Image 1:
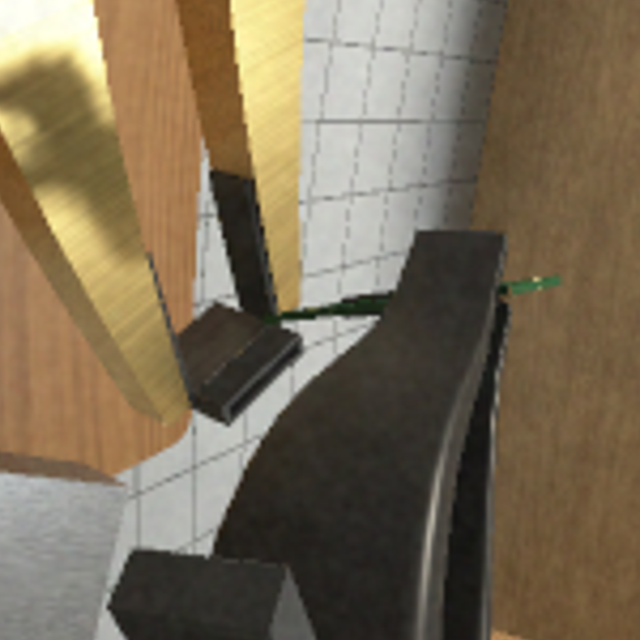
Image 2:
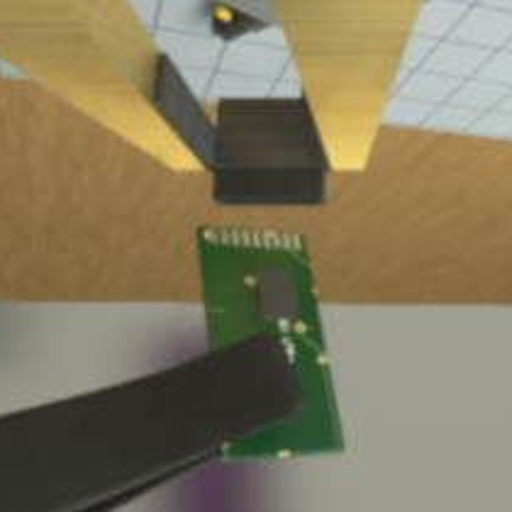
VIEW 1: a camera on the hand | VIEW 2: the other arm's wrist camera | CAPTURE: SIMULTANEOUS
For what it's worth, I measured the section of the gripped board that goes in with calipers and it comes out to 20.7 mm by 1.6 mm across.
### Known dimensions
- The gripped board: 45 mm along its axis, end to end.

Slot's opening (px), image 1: (265, 378)
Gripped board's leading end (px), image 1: (298, 313)
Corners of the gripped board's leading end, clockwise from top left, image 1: (262, 315), (330, 303), (331, 312), (263, 324)
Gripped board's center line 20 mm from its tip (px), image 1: (396, 301)
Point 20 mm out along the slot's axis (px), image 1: (347, 412)
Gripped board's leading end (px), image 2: (251, 231)
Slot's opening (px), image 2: (269, 202)
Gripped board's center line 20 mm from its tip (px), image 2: (265, 322)
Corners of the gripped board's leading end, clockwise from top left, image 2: (197, 224), (304, 233), (301, 237), (195, 229)
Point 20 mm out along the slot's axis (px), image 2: (266, 291)
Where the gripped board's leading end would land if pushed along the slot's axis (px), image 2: (254, 170)
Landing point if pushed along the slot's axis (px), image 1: (247, 294)
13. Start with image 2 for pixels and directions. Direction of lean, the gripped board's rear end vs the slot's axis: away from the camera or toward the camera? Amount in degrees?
19 degrees toward
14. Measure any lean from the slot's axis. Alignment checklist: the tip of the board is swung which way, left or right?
left
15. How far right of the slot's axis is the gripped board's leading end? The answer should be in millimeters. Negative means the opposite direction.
-3.3
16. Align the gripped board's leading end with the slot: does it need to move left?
No
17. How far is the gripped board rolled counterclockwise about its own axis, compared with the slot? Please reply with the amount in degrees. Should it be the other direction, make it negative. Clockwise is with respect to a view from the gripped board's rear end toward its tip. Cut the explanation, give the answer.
-29
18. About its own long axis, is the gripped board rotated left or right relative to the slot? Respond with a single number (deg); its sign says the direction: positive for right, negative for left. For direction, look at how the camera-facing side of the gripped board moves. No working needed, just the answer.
+29
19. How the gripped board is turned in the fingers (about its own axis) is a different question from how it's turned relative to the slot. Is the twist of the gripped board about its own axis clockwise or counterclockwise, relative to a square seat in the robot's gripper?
Clockwise
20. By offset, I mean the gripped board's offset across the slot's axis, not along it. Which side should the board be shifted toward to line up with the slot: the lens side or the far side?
the far side
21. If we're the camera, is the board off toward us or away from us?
toward us
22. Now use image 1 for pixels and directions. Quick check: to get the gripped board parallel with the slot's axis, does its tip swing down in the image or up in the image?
Up
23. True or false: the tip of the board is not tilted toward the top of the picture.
True
